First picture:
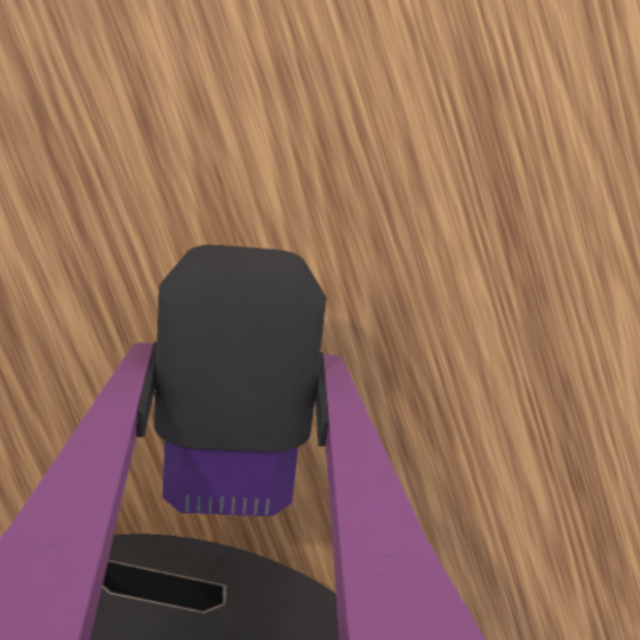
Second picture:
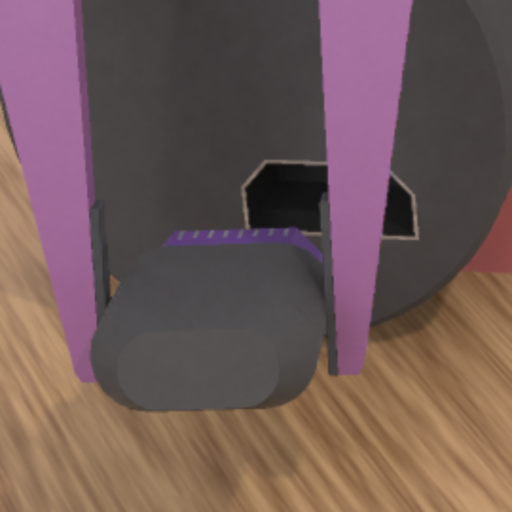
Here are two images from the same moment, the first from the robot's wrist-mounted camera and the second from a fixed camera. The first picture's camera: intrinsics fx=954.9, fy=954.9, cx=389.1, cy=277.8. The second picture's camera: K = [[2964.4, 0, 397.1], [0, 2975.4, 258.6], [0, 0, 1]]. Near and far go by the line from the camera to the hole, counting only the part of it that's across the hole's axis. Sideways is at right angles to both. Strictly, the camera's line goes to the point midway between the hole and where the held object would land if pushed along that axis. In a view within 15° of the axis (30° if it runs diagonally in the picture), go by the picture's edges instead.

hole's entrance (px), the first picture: (159, 587)
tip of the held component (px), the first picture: (228, 498)
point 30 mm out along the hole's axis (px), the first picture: (205, 435)
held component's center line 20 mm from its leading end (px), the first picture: (235, 403)
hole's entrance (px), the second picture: (328, 199)
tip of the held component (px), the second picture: (237, 265)
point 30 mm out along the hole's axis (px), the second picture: (266, 307)
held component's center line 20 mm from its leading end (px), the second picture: (222, 306)
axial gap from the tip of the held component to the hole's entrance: 20 mm
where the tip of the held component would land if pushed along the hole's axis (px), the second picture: (278, 196)
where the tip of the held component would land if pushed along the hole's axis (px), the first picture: (197, 595)
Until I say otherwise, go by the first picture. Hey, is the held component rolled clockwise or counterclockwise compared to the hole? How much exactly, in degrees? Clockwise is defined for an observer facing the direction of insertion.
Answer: 0°
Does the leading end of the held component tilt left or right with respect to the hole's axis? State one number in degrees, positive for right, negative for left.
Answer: 11
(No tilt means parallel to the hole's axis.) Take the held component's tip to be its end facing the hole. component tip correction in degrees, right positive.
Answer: -11
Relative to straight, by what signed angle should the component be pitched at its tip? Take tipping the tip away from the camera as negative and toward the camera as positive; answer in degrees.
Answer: +15°
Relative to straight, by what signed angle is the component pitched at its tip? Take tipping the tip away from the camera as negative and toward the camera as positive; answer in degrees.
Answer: -15°
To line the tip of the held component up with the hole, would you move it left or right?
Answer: left
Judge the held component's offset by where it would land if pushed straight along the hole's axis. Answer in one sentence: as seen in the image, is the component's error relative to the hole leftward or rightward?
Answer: Its error is rightward.
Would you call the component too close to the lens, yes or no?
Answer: No
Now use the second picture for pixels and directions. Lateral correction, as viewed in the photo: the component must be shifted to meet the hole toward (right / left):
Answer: Right
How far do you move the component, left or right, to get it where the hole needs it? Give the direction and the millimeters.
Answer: 6 mm right
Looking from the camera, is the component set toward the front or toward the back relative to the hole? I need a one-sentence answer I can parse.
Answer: It is set toward the back.
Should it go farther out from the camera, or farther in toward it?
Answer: Farther in toward the camera, 4 mm.
